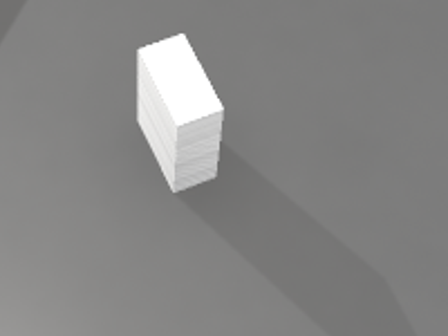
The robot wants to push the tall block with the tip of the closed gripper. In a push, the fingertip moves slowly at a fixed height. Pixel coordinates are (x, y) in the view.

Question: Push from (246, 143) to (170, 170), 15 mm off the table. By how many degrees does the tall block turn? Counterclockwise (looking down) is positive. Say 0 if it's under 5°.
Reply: -48

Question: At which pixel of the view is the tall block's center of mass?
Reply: (178, 115)

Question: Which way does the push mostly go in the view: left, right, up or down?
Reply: left
